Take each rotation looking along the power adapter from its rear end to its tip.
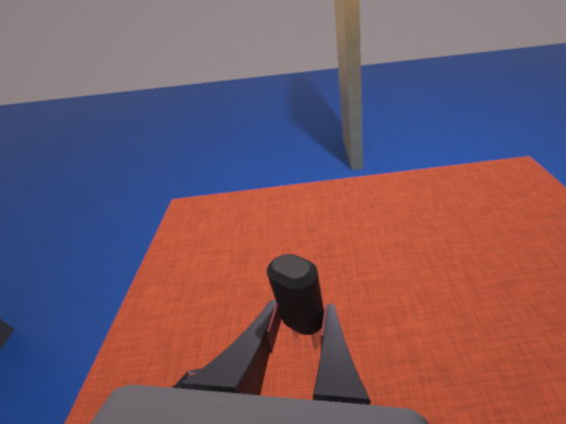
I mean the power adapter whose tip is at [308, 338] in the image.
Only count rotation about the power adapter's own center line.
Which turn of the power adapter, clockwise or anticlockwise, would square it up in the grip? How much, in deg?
anticlockwise, 28 degrees
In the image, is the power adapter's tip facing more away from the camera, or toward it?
away
